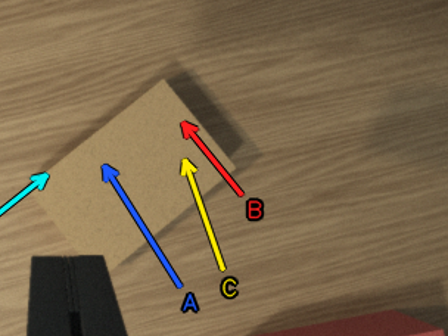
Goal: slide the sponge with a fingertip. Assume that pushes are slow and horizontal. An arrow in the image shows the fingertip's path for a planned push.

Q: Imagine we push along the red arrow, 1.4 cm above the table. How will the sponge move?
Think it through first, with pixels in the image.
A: The push goes from [241, 194] to [183, 123].
In the image, it goes mostly up.
The center of mass is at [127, 177].
The push's line passes right of the center of mass.
Pushing up, right of the center of mass, turns it counterclockwise.
Answer: It slides, and turns counterclockwise by about 35° (seen from above).
